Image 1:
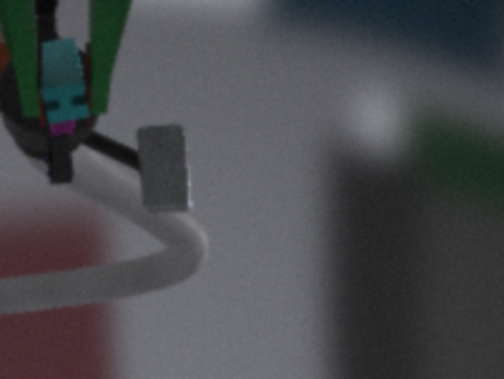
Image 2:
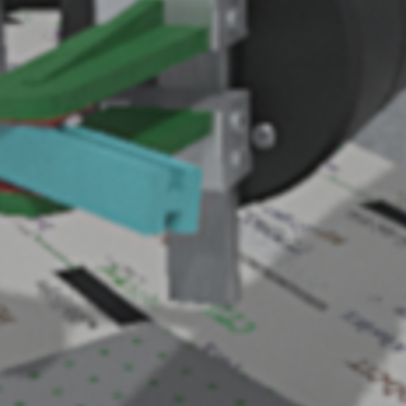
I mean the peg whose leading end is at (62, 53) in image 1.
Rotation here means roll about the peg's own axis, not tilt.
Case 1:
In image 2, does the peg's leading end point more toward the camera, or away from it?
toward

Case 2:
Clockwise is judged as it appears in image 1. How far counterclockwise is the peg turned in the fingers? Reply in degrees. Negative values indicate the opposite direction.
10
